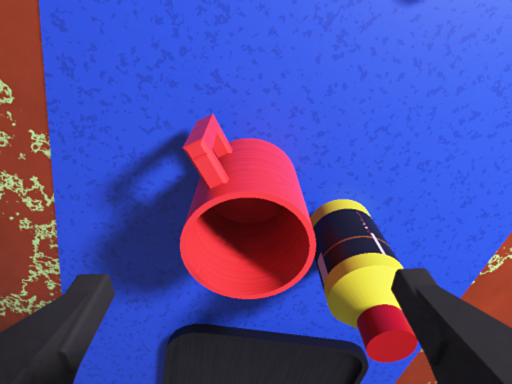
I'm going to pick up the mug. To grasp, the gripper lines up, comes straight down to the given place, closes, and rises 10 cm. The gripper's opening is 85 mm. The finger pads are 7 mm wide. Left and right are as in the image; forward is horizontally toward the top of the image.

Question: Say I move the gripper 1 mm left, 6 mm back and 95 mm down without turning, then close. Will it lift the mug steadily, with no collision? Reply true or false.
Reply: true

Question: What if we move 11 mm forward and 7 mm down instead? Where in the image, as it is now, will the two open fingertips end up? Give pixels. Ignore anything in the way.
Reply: (113, 240) and (390, 236)

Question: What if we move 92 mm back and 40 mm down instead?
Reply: (177, 352) and (328, 349)

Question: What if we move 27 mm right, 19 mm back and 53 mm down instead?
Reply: (220, 231) and (395, 228)

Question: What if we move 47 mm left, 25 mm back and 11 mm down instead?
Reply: (11, 314) and (241, 309)

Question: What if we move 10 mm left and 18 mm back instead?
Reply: (93, 324) and (350, 319)

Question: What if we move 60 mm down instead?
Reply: (162, 191) and (341, 188)

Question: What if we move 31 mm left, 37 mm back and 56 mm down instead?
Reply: (110, 258) and (274, 255)
